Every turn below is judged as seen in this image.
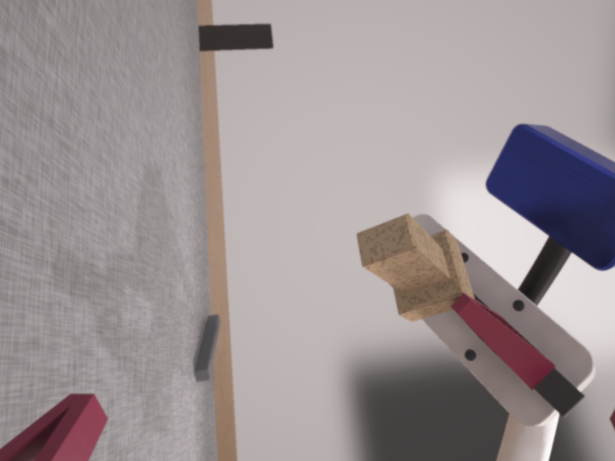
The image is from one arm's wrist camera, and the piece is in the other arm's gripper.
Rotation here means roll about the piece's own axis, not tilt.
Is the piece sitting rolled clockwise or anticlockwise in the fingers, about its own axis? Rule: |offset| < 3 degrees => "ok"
clockwise
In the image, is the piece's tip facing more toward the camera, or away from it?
toward
